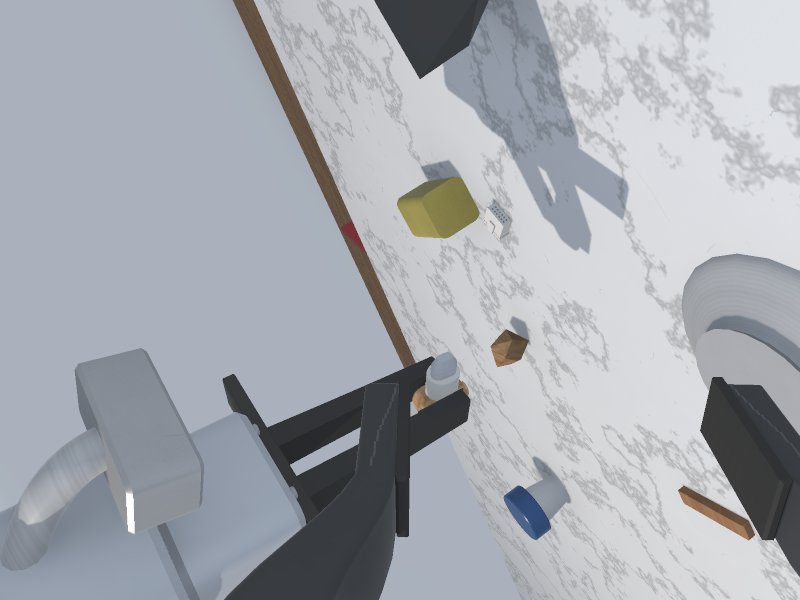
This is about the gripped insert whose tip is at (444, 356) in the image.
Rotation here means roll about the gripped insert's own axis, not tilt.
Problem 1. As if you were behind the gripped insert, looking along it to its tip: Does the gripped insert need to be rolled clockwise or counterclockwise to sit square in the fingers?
Clockwise

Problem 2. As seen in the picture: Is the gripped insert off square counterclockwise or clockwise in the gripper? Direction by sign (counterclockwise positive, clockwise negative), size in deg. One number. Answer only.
-5
